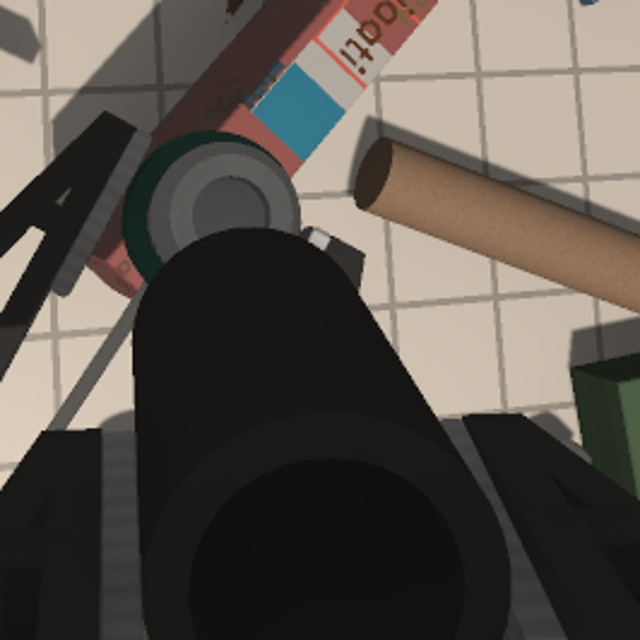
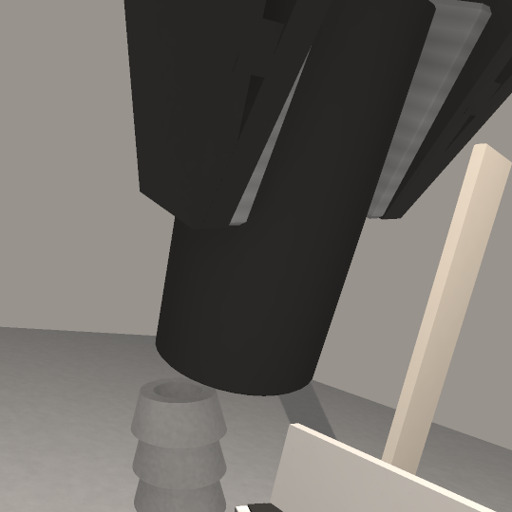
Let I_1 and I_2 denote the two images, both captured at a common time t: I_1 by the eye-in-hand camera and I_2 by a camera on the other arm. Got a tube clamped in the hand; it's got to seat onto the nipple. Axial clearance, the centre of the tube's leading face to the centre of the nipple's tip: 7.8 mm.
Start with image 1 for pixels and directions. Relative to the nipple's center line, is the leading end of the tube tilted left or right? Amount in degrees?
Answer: left, 0.6°
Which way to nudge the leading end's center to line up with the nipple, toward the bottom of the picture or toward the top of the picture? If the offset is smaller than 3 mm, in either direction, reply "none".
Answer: up
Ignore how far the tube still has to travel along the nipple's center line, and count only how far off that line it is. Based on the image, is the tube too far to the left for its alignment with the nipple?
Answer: No
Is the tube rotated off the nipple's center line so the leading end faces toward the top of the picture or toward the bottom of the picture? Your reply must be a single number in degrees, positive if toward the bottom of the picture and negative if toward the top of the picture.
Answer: -15.7
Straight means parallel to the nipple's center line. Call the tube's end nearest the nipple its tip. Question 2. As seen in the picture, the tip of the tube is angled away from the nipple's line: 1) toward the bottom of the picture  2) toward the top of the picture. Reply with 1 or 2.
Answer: 2
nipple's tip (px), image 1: (231, 215)
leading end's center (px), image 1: (249, 341)
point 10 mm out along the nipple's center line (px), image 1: (241, 213)
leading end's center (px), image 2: (232, 354)
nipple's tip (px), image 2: (177, 389)
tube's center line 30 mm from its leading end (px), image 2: (292, 103)
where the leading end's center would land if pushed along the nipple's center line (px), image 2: (231, 409)
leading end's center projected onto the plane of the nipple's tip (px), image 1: (241, 334)
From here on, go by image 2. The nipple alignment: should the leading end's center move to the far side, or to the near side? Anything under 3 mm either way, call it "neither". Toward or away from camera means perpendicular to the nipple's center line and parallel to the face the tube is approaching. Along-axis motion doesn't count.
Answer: far side
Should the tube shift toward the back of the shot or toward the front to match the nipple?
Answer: Toward the back
